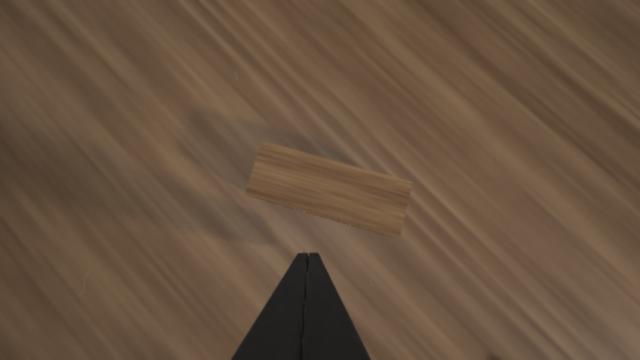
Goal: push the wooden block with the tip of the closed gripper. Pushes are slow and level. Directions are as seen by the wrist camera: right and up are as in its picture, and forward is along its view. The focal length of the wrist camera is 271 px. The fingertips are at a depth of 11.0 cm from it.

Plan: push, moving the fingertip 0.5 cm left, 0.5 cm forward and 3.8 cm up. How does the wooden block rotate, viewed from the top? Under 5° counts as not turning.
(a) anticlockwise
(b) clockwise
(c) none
b

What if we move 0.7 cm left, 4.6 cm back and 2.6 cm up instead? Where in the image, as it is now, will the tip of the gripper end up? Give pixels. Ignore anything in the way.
[271, 210]
